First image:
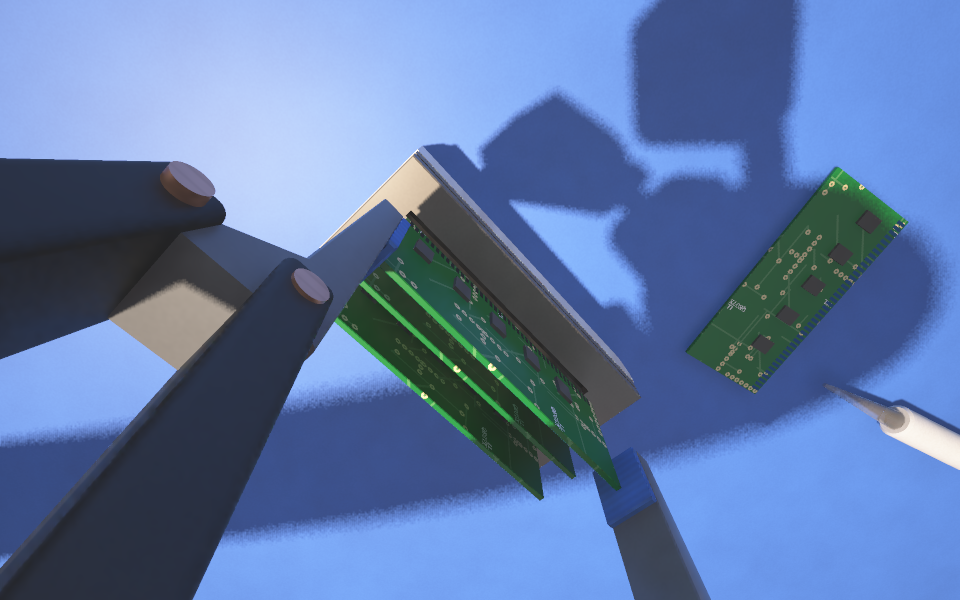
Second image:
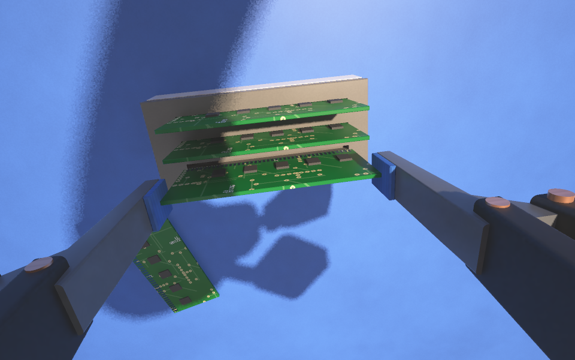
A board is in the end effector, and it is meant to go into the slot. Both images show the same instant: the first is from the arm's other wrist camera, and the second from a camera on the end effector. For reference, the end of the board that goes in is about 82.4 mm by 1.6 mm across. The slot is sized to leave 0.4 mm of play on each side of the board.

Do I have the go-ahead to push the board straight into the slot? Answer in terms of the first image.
Yes. It's lined up and straight, so guide it straight in.
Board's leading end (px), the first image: (504, 319)
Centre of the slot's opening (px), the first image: (504, 310)
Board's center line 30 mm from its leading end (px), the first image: (510, 371)
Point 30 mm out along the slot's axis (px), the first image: (509, 358)
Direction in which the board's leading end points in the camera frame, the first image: [0.00, -0.39, 0.92]
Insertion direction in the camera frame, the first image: [0.00, -0.39, 0.92]
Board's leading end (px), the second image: (269, 160)
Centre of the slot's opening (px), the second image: (269, 156)
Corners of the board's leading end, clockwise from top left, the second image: (188, 168), (348, 149), (348, 152), (189, 172)
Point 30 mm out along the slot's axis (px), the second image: (271, 176)
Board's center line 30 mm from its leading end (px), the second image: (272, 182)
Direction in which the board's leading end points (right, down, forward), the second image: [-0.10, -0.35, 0.93]
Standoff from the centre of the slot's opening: 7 mm
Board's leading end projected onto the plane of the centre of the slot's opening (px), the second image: (269, 156)
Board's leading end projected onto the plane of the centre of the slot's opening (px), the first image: (503, 310)
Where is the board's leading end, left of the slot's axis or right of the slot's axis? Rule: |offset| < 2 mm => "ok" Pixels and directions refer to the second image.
ok
